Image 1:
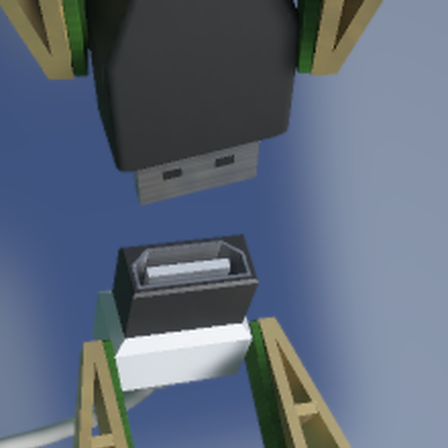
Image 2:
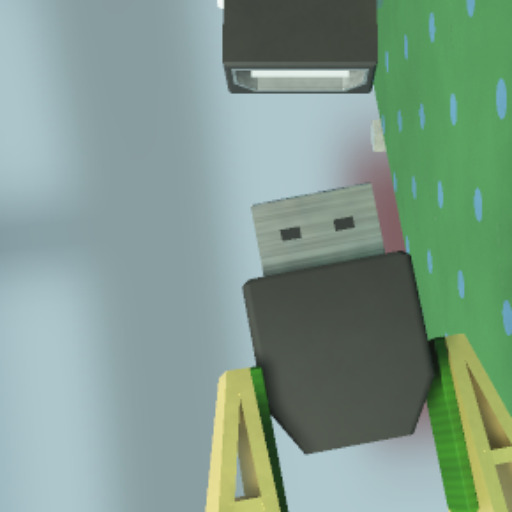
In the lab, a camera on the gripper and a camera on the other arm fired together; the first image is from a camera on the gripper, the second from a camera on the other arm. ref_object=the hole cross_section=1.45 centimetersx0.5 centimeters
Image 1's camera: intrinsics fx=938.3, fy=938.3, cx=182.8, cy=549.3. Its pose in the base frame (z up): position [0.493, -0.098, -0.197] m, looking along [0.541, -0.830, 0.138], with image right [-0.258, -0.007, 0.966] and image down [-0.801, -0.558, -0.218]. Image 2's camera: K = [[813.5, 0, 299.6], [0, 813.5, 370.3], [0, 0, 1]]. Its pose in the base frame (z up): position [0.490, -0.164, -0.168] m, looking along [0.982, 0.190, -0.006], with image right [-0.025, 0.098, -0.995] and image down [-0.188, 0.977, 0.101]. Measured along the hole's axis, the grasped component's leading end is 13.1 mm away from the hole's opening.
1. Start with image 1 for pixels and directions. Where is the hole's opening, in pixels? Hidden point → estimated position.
(190, 263)
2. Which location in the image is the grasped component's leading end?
(193, 177)
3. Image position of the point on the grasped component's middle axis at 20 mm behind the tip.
(192, 38)
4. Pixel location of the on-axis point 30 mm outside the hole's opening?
(240, 79)
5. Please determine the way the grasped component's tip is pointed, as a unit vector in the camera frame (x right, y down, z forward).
[0.02, 0.29, 0.96]
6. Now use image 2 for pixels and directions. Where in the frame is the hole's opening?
(300, 80)
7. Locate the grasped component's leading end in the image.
(310, 198)
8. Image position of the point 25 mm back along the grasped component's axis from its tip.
(351, 408)
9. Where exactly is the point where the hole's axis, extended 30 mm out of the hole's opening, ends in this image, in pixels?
(300, 338)
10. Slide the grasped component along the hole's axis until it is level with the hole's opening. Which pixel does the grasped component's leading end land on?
(310, 90)
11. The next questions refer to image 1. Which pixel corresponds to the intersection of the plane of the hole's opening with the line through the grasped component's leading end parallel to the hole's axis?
(175, 247)
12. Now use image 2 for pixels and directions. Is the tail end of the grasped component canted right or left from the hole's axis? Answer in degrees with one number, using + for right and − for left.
11
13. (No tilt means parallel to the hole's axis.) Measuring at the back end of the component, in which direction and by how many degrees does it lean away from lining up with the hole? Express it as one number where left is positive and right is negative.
-11°
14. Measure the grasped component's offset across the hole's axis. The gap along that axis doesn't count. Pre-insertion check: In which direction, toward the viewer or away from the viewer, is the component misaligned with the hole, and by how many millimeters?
Away from the viewer, 2.7 mm
